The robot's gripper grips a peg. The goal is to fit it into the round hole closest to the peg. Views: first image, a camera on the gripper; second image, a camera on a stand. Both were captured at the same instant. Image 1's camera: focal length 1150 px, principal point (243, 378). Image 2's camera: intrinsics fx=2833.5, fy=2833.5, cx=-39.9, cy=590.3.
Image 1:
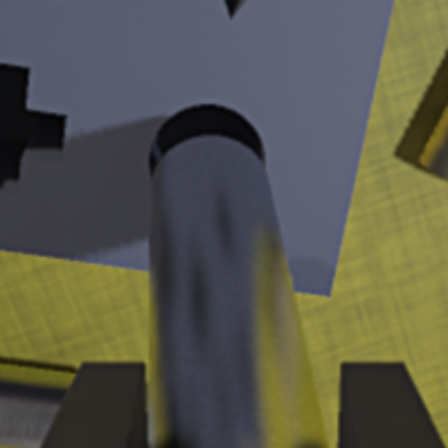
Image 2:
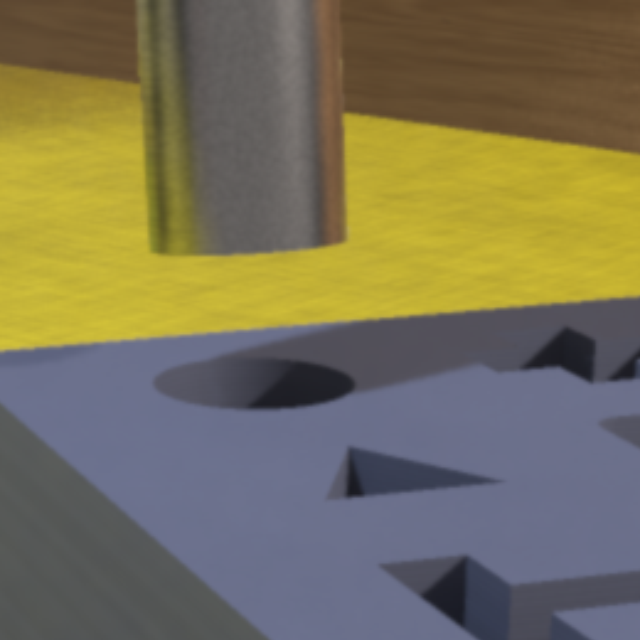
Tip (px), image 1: (210, 194)
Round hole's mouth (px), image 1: (207, 162)
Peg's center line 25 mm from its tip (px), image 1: (218, 267)
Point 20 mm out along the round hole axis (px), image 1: (214, 194)
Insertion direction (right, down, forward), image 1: [-0.08, -0.40, 0.91]
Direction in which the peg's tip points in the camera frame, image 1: [-0.07, -0.52, 0.85]
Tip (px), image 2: (248, 245)
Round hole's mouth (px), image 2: (254, 383)
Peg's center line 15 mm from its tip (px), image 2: (240, 79)
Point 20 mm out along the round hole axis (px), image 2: (258, 168)
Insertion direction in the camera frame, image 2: [0.02, 0.94, 0.33]
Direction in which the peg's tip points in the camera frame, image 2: [0.07, 0.98, 0.21]
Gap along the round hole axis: 12.6 mm
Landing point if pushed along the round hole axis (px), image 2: (245, 378)
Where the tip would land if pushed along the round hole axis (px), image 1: (206, 174)
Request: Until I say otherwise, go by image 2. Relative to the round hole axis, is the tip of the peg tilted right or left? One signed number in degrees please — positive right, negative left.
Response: 3.5
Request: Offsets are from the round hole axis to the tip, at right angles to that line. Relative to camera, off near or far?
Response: Far
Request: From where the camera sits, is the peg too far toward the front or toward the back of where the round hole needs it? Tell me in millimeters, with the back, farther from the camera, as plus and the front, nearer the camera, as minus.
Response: +1.7 mm
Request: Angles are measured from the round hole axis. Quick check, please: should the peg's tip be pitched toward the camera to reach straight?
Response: No
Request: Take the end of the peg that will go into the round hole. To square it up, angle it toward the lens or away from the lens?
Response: Away from the lens
